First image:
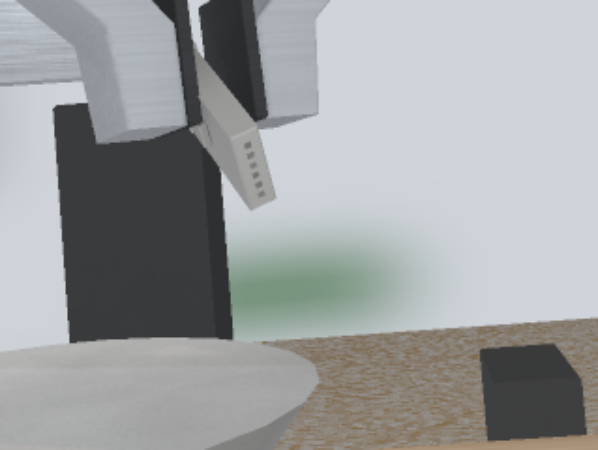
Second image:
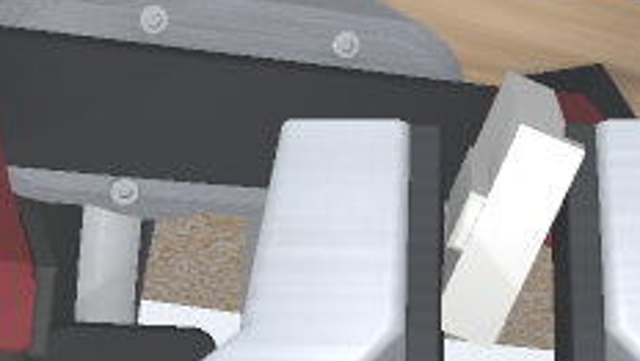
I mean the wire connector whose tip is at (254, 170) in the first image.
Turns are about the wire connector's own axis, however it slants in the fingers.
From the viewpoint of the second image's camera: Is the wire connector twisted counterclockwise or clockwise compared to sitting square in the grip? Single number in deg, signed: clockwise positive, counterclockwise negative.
23
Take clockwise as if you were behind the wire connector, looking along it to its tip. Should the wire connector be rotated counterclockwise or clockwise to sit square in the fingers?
Counterclockwise
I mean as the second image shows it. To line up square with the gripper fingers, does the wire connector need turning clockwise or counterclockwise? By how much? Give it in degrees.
Counterclockwise, 23 degrees
